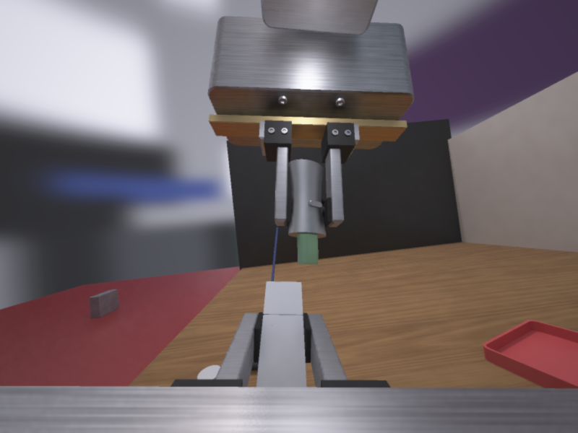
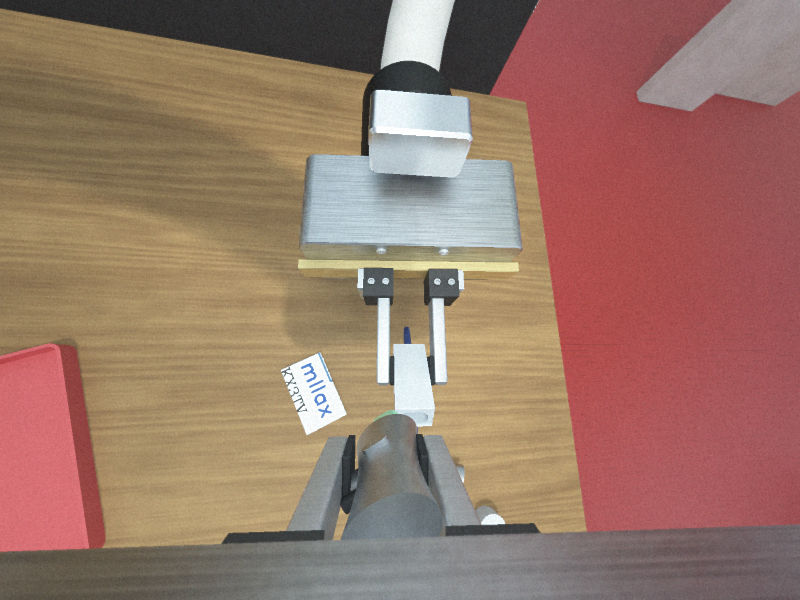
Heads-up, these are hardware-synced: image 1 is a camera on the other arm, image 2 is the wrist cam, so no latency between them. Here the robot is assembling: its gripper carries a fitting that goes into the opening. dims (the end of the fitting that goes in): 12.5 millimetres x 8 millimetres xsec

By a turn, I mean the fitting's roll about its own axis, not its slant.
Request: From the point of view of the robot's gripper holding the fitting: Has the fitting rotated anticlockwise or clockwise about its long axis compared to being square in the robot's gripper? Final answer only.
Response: anticlockwise
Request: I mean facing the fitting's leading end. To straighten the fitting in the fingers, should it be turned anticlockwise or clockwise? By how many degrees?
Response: 31° anticlockwise
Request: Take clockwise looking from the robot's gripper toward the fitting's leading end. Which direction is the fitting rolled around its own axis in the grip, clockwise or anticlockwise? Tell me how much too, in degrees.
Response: 31° anticlockwise
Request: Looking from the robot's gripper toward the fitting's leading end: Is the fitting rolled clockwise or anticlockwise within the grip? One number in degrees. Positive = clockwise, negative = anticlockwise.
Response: -31
